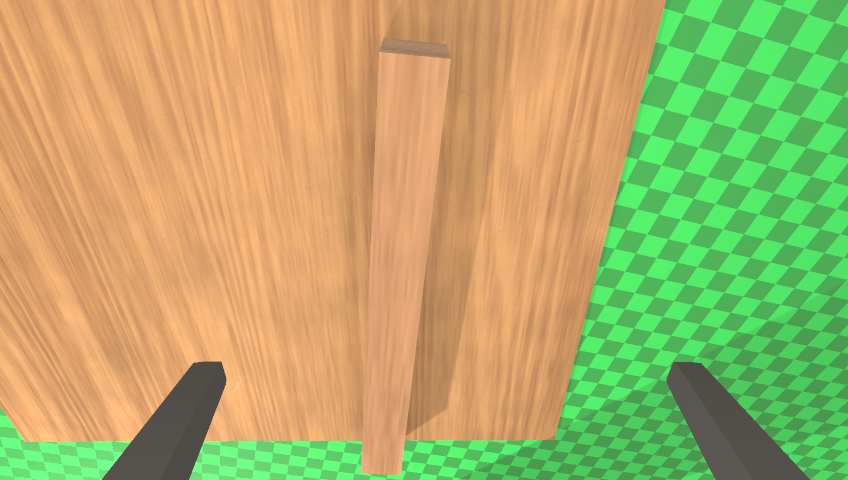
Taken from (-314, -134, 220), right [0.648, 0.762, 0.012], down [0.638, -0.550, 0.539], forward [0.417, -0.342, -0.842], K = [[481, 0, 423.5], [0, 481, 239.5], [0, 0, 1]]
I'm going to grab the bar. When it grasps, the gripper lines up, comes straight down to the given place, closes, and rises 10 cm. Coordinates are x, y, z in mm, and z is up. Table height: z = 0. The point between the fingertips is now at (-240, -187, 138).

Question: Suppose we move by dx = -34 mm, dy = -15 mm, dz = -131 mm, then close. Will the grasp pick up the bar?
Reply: Yes.
